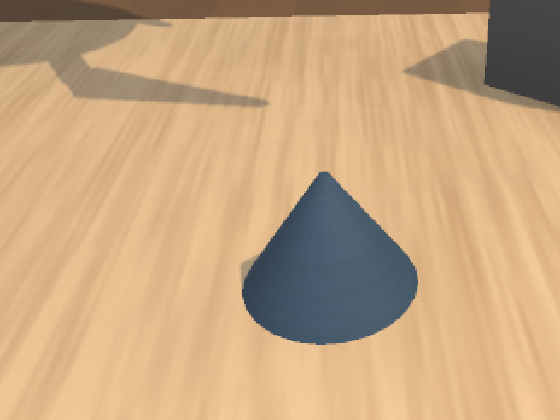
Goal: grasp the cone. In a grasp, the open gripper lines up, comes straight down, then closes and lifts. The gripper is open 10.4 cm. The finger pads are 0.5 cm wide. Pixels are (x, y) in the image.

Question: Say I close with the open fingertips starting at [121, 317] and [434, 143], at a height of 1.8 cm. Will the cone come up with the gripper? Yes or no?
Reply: No
